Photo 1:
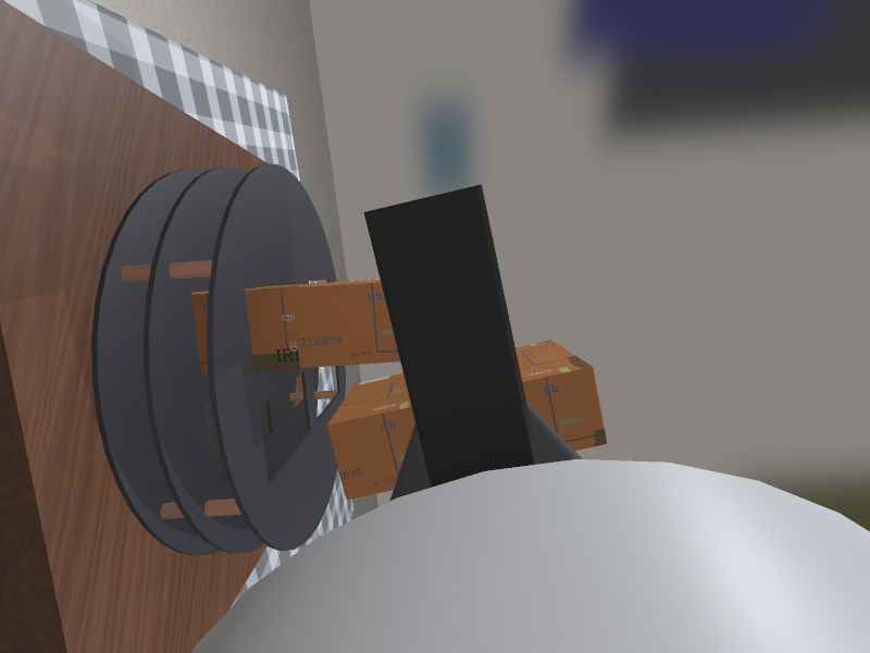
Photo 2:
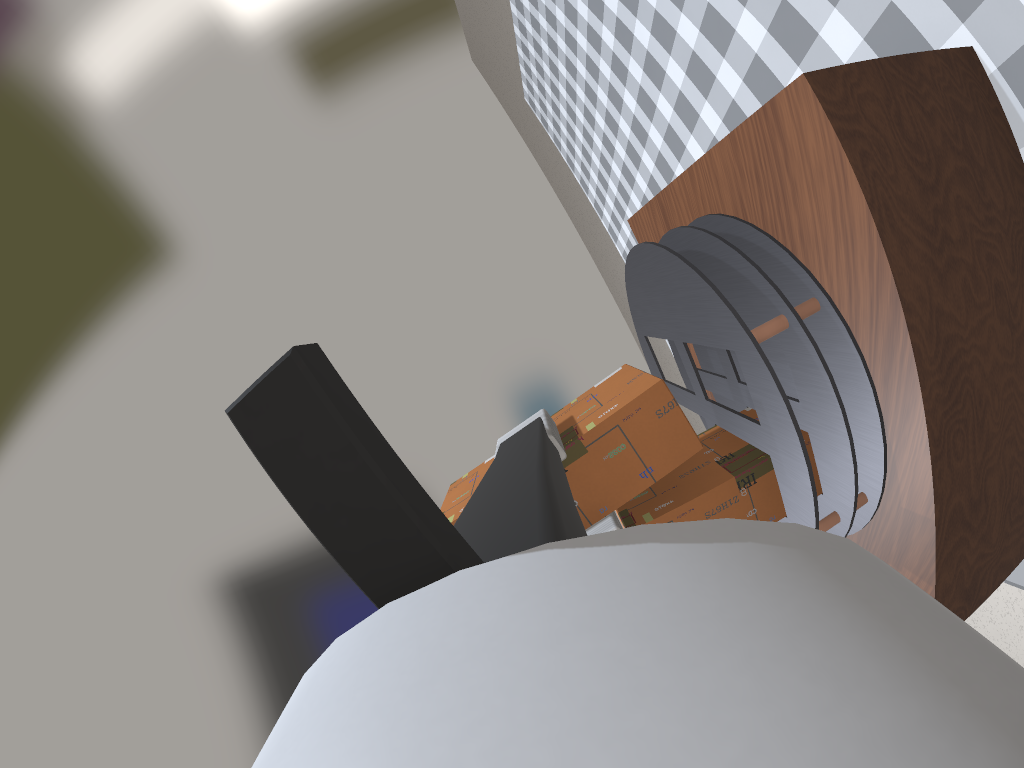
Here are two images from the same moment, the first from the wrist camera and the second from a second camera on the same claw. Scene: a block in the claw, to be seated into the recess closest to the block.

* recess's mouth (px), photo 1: (288, 420)
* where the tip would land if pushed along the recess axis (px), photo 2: (720, 369)
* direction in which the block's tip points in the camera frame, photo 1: [-0.97, 0.22, 0.03]
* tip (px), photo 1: (350, 434)
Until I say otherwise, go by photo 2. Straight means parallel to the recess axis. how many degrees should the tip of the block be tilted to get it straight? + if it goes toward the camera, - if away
-2.8°
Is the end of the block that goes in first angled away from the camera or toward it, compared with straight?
toward
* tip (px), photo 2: (661, 400)
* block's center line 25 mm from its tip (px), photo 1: (412, 420)
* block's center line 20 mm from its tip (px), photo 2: (616, 432)
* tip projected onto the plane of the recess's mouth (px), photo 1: (285, 438)
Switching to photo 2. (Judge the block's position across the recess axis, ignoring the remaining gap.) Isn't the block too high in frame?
Yes
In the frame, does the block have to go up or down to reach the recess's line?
It has to go down in the frame.
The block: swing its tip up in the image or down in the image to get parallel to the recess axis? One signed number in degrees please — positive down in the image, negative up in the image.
8.9
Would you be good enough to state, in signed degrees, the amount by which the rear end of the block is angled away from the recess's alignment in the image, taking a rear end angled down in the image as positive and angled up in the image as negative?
+8.9°
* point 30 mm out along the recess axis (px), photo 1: (363, 416)
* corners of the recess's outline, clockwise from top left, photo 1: (259, 407), (304, 371), (310, 430), (268, 485)
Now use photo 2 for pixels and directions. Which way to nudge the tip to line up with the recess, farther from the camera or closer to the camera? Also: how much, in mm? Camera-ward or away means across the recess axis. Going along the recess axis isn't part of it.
7 mm farther
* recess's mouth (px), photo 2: (718, 379)
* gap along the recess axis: 26 mm
